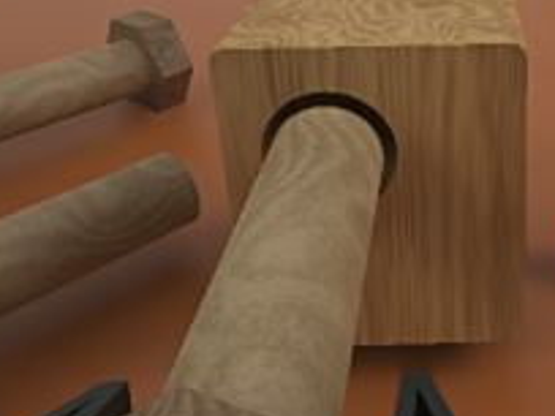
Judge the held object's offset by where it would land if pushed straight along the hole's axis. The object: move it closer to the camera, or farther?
Farther
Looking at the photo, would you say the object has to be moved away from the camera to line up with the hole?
Yes
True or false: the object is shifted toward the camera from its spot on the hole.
True
